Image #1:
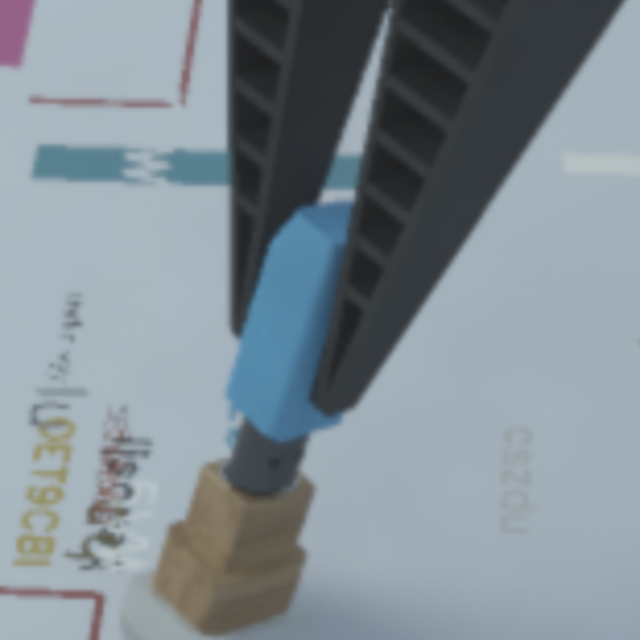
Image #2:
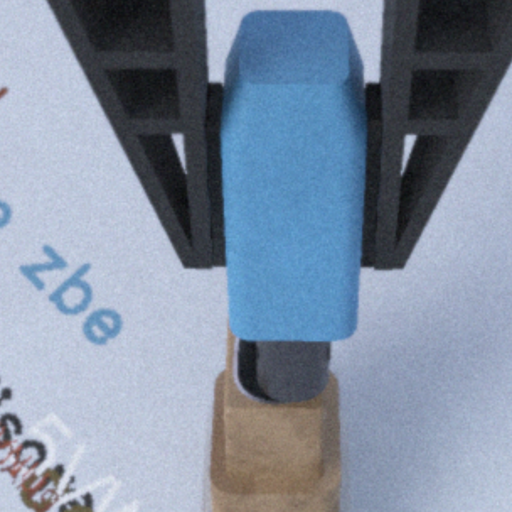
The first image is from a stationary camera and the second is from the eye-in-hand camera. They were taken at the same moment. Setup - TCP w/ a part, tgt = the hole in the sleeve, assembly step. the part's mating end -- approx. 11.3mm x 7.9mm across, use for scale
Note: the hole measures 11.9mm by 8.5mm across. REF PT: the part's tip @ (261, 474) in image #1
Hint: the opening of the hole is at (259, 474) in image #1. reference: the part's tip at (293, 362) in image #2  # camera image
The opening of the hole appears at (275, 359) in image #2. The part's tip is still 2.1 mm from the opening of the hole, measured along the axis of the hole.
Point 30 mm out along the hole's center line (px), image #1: (314, 308)
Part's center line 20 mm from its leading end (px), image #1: (297, 363)
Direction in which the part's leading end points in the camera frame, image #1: [-0.27, 0.84, 0.48]
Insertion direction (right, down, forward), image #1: [-0.27, 0.84, 0.48]
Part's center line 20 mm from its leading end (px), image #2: (293, 236)
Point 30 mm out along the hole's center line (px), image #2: (273, 164)
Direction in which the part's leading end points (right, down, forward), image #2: [0.01, 0.73, 0.68]
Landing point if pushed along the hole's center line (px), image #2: (293, 374)
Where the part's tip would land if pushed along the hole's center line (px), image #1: (257, 485)
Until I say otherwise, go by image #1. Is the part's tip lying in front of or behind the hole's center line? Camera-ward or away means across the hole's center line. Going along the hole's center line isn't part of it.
In front
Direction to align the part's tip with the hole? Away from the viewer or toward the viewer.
Away
